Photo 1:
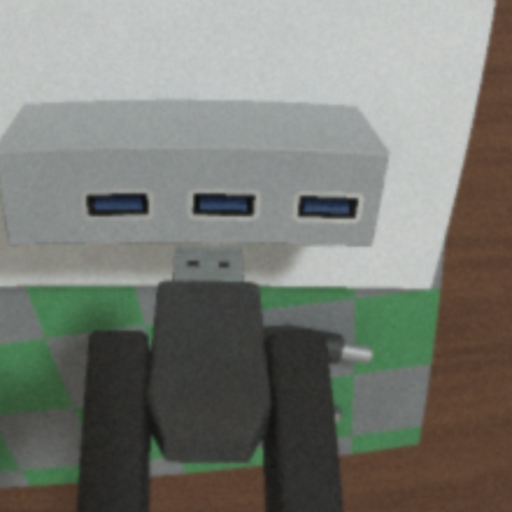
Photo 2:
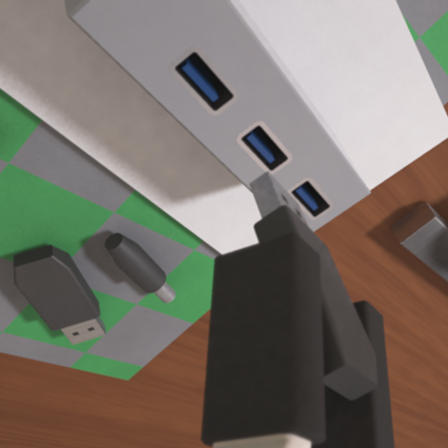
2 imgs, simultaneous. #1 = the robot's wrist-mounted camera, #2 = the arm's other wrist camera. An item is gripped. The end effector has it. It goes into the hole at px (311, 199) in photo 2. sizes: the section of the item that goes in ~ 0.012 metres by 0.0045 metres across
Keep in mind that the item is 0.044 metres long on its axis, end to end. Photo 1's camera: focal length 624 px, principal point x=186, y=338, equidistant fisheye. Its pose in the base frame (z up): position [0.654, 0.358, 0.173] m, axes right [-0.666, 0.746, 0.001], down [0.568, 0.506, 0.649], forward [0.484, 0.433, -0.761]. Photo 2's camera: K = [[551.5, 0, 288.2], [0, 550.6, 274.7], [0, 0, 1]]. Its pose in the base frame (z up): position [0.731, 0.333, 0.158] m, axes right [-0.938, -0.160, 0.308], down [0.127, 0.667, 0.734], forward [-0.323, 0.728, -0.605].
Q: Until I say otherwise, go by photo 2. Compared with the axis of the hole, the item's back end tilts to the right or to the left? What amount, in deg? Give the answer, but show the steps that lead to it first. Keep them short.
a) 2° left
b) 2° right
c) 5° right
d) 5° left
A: Leading end at x=274, y=193
30 mm back along its center line: x=321, y=311
If it were straight, that would be at x=327, y=310
The difference has a component of 6.0 px to the left
At about 6.07 px/mm, that's 6.0 / 6.07 = 1.0 mm
Its back end leans asin(1.0 / 30) = 2° that way, so its leading end points to the right
=> a
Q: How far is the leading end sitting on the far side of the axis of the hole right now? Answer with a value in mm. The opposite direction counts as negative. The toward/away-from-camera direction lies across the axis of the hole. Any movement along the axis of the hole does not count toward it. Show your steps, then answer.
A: Photo 2: leading end at x=274, y=193, hole at x=311, y=199
Photo 1: leading end at x=208, y=256, hole at x=328, y=207
Let g be the gap along the axis, d the offset away from photo 2's camera, and s the offset to the right in photo 2
s ≈ -6.7 mm
In photo 2 it looks -4.4 mm out along the axis: 0.73 g + 0.69 d + 0.02 s = -4.4
In photo 1 it looks -23.2 mm across the axis (right is positive): 0.78 d + 0.62 s = -23.2
Solving: g = 17.2 mm, d = -24.4 mm
=> -24.4
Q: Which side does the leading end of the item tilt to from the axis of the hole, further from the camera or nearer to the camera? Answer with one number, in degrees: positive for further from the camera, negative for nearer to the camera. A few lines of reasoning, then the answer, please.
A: If it were straight, the item would be seen about 44° from end-on
It's seen about 43° from end-on
Its back end leans 44 - 43 = 1° nearer to the camera, so its leading end points further from the camera
=> 1
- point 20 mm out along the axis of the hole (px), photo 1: x=348, y=260
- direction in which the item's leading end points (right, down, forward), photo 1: [0.03, -0.67, 0.74]
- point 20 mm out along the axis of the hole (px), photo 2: x=340, y=256
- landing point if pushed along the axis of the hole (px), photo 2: x=251, y=142
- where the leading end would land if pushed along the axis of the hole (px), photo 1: x=205, y=210
